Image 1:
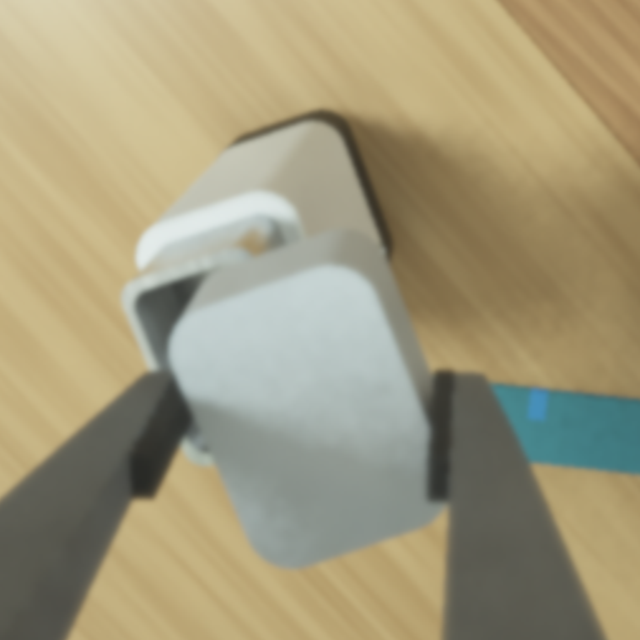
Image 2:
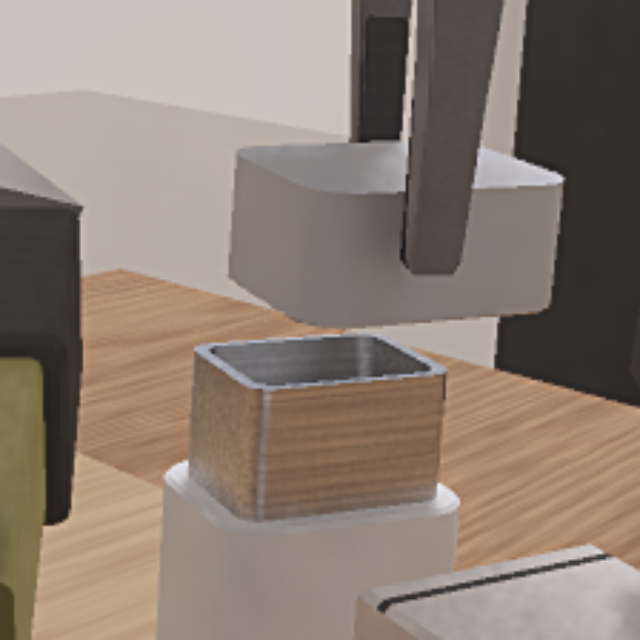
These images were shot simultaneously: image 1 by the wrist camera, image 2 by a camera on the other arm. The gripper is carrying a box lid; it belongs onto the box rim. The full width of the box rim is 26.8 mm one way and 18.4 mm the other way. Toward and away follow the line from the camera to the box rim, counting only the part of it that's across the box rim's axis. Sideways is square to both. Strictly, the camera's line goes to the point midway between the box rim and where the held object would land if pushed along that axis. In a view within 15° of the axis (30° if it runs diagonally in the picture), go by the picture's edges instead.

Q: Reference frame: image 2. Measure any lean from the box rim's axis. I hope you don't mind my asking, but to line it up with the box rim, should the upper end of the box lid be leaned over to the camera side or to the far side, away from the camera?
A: Far side
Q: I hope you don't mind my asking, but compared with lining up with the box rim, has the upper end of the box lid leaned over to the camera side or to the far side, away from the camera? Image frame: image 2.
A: Camera side
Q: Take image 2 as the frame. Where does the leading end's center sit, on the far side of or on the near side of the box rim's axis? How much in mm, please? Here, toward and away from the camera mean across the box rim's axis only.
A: 14.5 mm to the near side
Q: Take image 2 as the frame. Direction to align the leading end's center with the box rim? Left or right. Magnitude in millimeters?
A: 7.1 mm left
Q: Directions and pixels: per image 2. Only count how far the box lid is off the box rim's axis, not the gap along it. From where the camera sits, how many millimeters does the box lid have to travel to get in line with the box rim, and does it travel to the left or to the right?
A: 7.1 mm, to the left
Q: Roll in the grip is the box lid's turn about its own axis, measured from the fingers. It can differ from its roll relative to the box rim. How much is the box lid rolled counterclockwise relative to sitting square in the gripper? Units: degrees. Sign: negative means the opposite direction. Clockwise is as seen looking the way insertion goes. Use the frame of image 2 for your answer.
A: 20
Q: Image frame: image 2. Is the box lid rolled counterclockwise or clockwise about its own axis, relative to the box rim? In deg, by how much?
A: 1° counterclockwise
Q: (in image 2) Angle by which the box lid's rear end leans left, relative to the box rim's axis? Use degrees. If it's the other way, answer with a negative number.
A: -1
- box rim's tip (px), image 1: (219, 358)
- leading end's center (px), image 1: (325, 369)
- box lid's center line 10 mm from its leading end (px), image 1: (315, 404)
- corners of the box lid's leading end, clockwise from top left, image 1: (183, 281), (369, 215), (464, 454), (284, 516)
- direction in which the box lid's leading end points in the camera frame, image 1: [0.00, -0.18, 0.98]
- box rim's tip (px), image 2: (319, 359)
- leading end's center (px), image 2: (387, 290)
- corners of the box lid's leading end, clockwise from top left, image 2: (212, 270), (450, 254), (568, 311), (310, 333)
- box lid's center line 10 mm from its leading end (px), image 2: (395, 201)
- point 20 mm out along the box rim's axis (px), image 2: (331, 195)
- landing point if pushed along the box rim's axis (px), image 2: (378, 401)
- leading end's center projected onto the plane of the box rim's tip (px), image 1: (340, 329)
